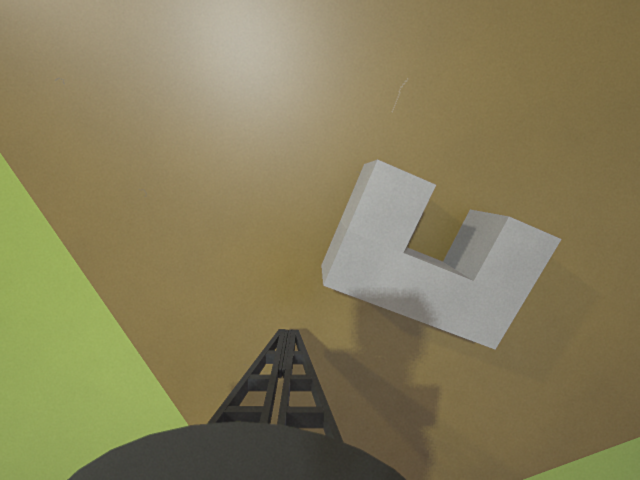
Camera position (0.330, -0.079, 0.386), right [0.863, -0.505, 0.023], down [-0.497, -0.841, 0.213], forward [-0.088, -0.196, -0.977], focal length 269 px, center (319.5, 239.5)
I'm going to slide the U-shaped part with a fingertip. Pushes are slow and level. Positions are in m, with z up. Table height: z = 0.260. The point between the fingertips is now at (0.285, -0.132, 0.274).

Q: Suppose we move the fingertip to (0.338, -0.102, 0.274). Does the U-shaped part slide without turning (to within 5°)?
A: No.
